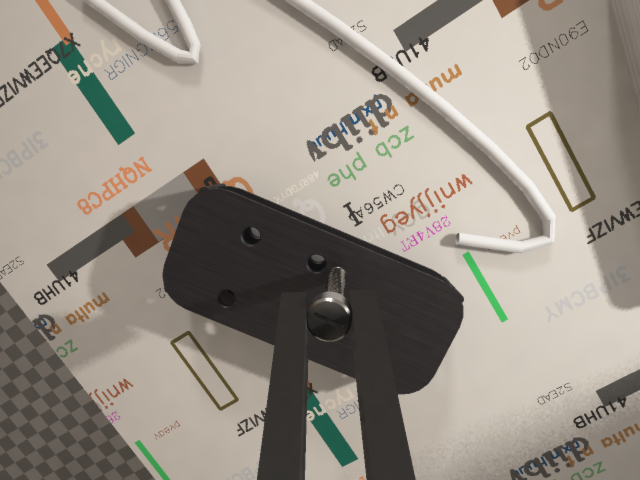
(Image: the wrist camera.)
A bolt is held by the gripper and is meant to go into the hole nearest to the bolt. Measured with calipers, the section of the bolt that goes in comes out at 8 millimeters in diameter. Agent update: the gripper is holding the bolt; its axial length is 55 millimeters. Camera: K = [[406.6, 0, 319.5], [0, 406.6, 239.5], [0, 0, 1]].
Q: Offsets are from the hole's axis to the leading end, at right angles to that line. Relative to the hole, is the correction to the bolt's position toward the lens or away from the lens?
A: Toward the lens
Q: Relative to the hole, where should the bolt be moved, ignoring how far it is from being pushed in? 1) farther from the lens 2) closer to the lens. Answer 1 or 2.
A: 2
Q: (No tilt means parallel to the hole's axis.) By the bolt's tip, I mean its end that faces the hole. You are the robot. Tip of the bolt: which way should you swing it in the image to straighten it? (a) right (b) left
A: b
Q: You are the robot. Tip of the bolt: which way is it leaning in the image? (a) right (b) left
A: a
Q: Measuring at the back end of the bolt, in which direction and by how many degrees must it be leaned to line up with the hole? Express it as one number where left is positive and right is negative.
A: -3°
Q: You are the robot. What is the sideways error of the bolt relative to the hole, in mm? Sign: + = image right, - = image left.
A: +10 mm
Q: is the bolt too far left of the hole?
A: no
